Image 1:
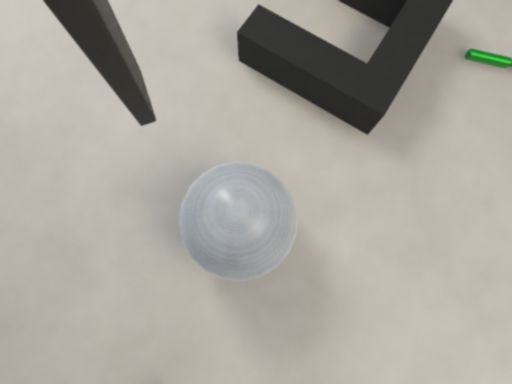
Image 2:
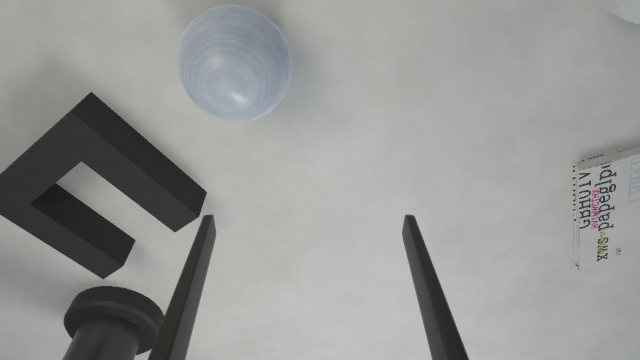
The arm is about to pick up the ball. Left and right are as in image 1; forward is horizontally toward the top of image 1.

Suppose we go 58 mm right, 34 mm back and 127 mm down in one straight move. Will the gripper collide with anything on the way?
No.
